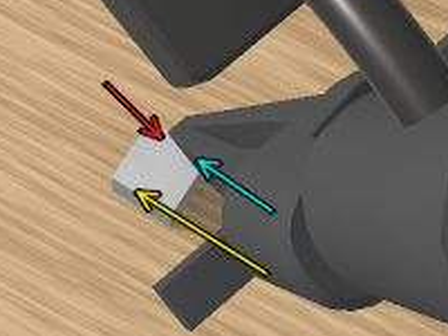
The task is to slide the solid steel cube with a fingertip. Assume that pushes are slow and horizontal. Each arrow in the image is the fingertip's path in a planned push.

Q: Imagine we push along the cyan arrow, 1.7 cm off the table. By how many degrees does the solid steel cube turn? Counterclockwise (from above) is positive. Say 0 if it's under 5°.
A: 28
